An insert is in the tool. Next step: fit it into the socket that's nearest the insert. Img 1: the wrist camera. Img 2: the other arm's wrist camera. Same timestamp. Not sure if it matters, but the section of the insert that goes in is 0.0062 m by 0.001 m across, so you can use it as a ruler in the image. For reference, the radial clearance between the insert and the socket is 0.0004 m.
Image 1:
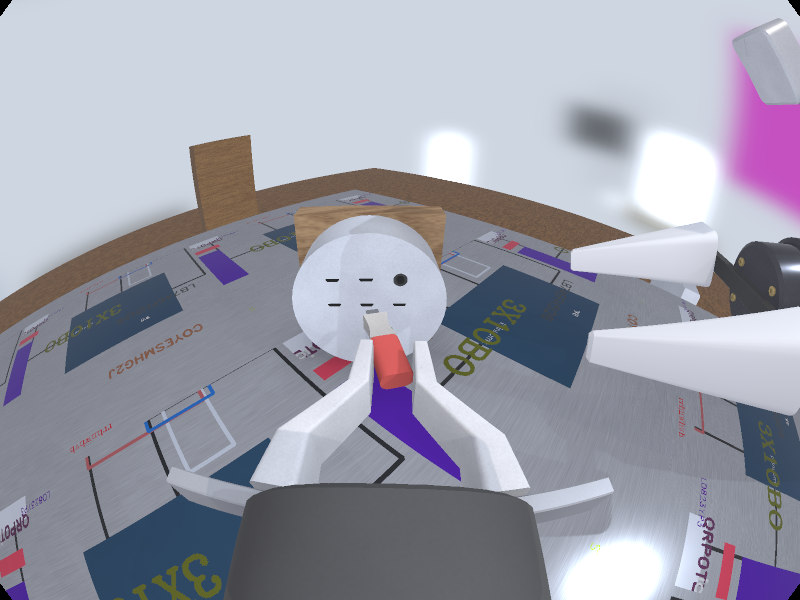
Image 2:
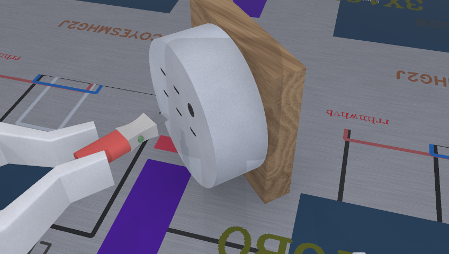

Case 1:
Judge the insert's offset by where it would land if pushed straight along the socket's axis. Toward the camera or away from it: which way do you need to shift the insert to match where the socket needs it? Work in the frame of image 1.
Away

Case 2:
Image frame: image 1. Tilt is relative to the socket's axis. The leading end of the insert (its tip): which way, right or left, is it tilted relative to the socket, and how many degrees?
Left, 12°

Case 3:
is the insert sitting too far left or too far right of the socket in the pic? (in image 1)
too far right

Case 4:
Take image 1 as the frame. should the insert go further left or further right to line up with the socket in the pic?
further left

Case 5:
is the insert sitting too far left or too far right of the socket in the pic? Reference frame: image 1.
too far right
